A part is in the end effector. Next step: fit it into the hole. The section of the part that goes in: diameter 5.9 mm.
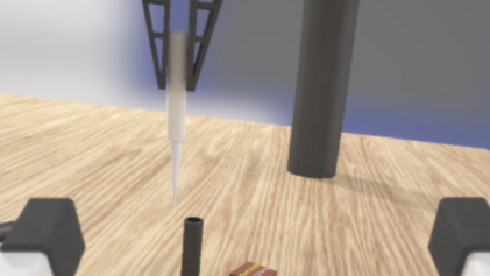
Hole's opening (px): (193, 219)
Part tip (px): (174, 205)
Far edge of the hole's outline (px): (193, 217)
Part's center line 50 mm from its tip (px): (176, 110)
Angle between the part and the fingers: 3°
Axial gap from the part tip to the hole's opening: 9.8 mm
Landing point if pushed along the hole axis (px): (173, 222)

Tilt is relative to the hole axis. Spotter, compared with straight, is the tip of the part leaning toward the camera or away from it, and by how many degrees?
Away from the camera, 2°

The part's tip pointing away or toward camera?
away

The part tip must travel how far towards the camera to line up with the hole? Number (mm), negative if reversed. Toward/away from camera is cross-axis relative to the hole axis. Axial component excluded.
-6.4

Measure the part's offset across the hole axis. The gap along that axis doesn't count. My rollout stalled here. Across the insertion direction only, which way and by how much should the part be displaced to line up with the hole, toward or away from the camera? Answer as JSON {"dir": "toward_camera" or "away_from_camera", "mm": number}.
{"dir": "away_from_camera", "mm": 6.4}

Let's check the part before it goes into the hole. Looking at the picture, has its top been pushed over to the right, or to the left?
Left

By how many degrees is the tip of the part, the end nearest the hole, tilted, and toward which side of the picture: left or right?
2° to the right
